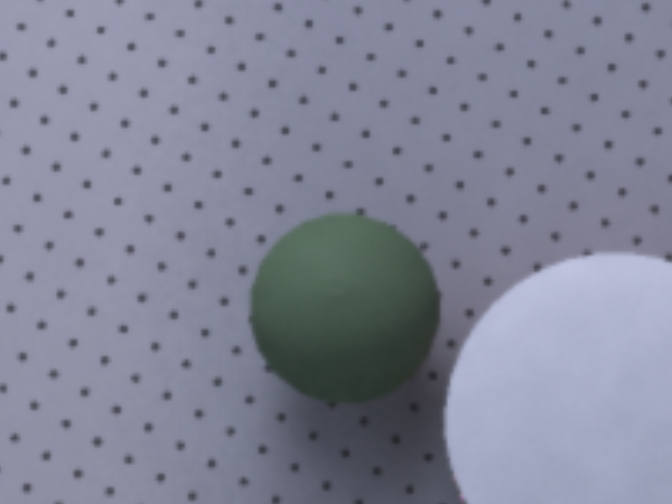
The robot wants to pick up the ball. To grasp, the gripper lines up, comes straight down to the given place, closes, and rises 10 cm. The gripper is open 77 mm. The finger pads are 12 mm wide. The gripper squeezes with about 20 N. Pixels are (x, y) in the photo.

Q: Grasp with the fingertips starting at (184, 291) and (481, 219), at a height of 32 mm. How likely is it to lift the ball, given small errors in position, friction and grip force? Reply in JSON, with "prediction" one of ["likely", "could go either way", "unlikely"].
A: {"prediction": "could go either way"}
